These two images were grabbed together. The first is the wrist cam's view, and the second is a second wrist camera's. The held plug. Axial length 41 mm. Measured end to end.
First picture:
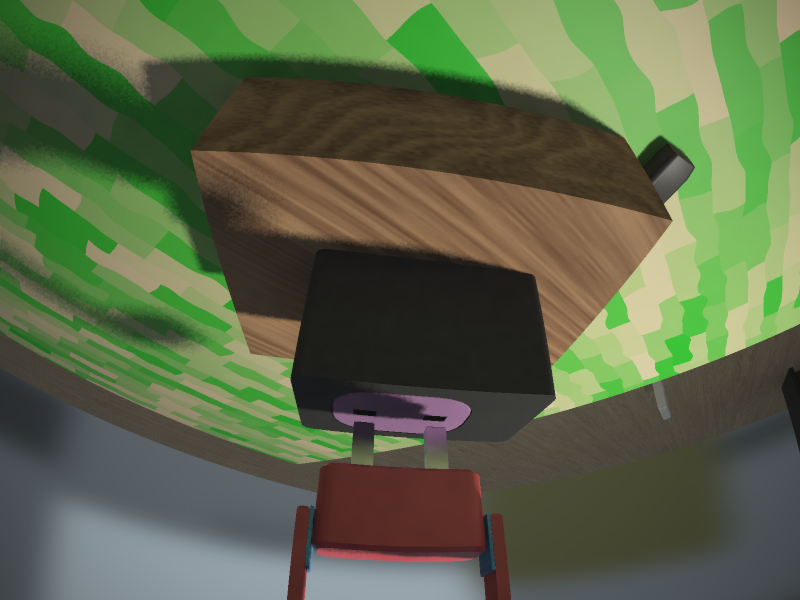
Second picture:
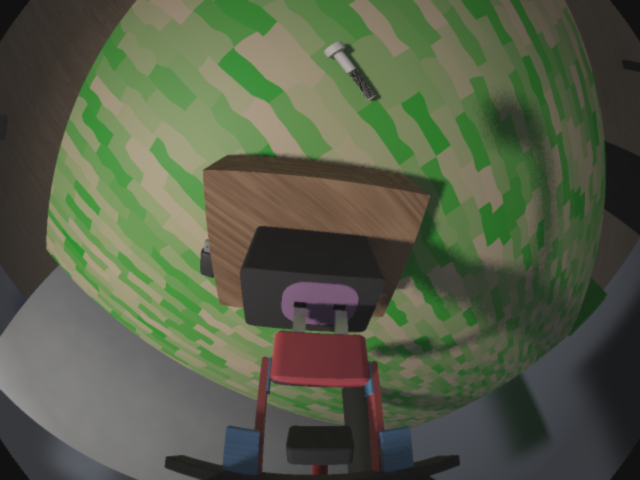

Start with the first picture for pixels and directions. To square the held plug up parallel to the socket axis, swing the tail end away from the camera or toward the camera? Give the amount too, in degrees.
away, 11°
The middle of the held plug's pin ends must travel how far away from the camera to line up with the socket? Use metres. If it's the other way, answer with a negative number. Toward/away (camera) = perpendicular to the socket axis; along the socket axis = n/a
0.000
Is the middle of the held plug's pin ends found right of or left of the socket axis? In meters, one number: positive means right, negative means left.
0.000
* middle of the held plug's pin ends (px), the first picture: (399, 427)
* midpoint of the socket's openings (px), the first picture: (400, 415)
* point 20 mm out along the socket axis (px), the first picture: (397, 478)
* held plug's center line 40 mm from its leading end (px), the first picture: (399, 553)
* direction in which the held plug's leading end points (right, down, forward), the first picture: [0.00, -0.67, 0.74]
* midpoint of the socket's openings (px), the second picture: (320, 306)
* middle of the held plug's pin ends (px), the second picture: (320, 310)
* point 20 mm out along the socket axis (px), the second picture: (321, 335)
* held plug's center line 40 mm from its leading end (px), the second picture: (320, 382)
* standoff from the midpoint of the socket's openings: 0.004 m
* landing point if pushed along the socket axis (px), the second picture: (320, 305)
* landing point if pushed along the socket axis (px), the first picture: (400, 416)
